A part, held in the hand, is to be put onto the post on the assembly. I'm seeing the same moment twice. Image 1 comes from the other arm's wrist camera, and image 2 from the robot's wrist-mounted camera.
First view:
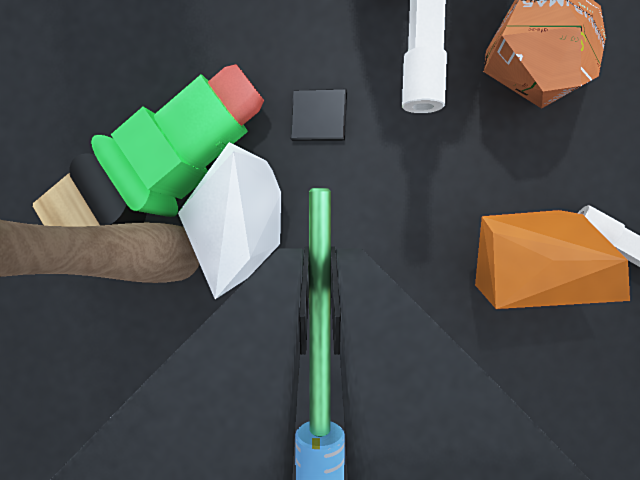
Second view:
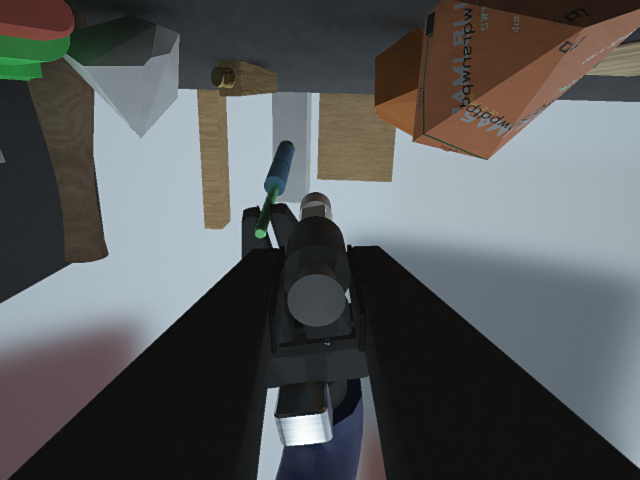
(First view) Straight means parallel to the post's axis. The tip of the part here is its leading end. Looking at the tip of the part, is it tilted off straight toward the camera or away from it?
Toward
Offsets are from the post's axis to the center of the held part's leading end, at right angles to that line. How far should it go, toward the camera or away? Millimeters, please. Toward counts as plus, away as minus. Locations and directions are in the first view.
+22.3 mm
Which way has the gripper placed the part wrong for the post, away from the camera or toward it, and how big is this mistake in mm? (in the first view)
Away from the camera, 22.3 mm.
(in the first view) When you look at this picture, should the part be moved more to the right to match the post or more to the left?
left
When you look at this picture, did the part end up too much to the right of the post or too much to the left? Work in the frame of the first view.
right
